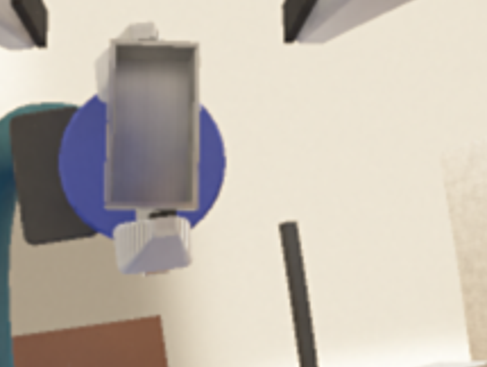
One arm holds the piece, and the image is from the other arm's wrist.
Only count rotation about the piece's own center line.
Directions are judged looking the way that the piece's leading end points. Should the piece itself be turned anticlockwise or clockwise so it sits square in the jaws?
Clockwise
